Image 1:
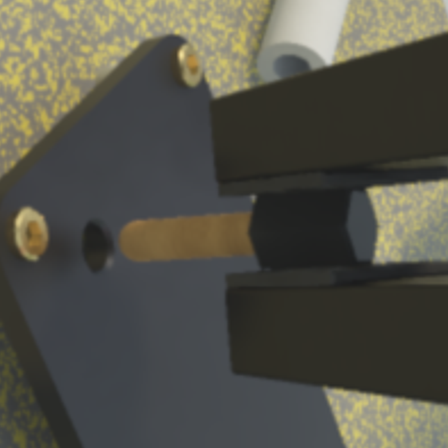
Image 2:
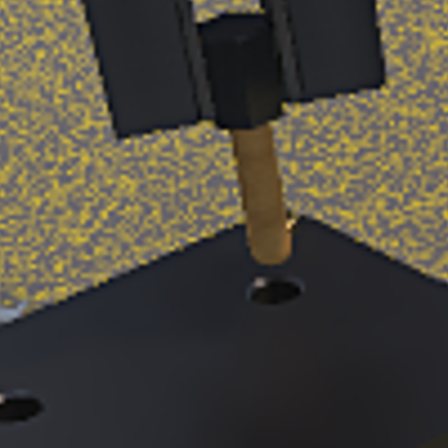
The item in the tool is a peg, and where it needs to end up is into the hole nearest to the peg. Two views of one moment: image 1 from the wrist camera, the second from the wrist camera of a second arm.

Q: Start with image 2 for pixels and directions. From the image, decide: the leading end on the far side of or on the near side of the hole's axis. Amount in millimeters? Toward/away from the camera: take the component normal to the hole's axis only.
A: 0.0 mm
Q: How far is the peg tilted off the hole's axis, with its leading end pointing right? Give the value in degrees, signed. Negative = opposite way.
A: 2
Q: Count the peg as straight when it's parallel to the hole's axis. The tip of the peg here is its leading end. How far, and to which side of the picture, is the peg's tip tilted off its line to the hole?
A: 2° to the right
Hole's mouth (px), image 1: [98, 246]
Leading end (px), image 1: [122, 242]
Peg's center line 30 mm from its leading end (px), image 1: [349, 226]
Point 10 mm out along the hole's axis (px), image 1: [165, 239]
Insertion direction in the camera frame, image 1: [-0.75, 0.13, 0.65]
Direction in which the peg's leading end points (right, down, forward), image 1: [-0.75, 0.09, 0.66]
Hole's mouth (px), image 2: [275, 289]
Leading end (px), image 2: [273, 262]
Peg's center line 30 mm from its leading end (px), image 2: [234, 36]
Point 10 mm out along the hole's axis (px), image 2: [265, 216]
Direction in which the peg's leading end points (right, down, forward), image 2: [0.18, 0.91, 0.36]
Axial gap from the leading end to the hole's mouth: 3.7 mm
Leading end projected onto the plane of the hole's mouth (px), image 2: [277, 289]
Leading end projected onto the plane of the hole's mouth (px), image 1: [98, 244]
